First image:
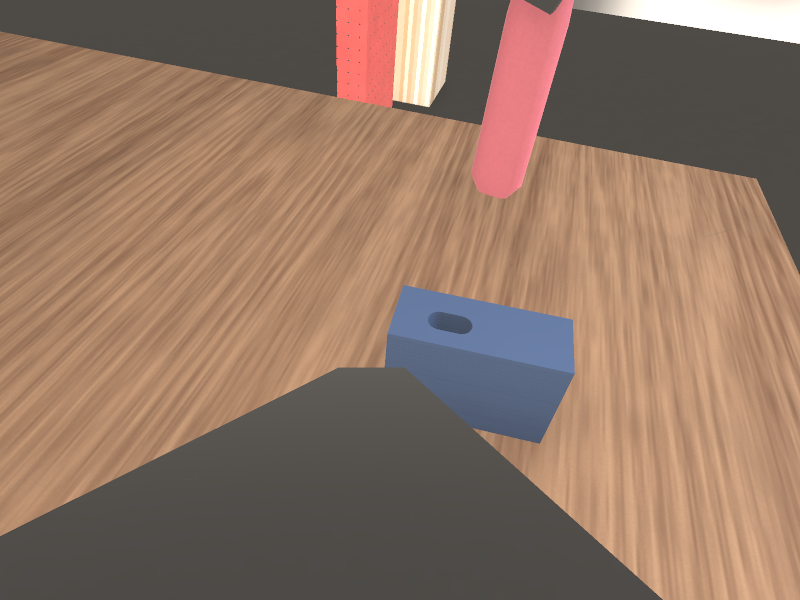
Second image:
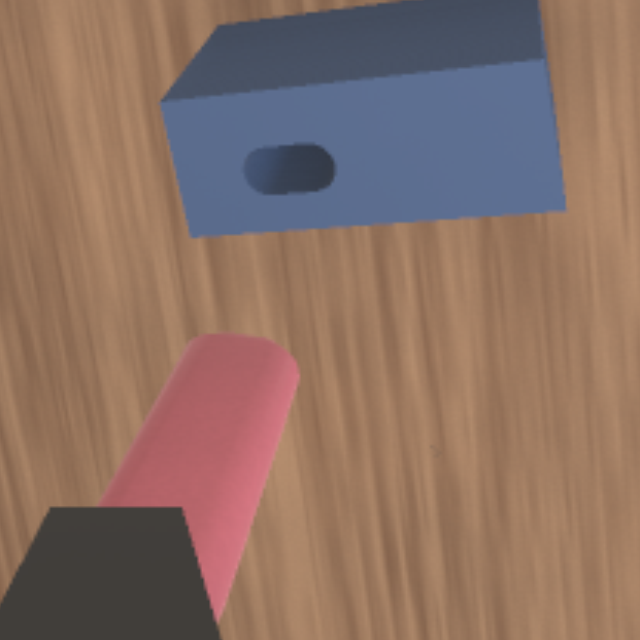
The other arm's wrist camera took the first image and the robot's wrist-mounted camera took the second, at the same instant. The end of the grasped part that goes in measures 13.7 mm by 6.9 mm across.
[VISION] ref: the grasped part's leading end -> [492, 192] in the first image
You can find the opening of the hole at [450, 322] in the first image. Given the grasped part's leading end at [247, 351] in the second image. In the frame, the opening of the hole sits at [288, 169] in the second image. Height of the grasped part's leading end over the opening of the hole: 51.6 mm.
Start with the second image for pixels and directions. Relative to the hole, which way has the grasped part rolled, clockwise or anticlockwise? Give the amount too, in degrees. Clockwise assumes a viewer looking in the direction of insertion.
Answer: clockwise, 13°

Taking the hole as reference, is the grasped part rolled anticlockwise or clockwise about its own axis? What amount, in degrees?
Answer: clockwise, 13°

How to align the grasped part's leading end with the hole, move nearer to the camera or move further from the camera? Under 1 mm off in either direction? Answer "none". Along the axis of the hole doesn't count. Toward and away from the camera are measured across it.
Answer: further

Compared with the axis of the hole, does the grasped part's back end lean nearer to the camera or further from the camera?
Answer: nearer

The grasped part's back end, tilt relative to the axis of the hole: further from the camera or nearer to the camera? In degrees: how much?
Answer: nearer, 7°

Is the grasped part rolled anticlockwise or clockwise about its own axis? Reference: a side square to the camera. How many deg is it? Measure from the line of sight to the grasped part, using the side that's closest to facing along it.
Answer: anticlockwise, 20°

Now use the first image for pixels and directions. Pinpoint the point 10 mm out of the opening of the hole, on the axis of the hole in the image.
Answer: [454, 301]

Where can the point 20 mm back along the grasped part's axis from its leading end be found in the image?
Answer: [512, 117]

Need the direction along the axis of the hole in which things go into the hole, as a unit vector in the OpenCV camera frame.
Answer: [-0.07, 0.72, 0.69]

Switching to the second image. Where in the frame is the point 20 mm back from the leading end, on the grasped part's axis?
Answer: [207, 441]

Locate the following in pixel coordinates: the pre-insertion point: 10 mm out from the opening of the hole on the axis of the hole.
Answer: [277, 197]

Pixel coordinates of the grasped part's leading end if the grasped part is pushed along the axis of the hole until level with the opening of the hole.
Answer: [314, 168]

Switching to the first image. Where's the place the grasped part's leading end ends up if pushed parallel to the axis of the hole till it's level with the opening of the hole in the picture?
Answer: [462, 325]

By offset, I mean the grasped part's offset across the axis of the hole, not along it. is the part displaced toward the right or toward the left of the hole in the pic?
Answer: toward the right

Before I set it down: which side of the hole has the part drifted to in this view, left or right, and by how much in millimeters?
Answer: Right, 4.1 millimeters
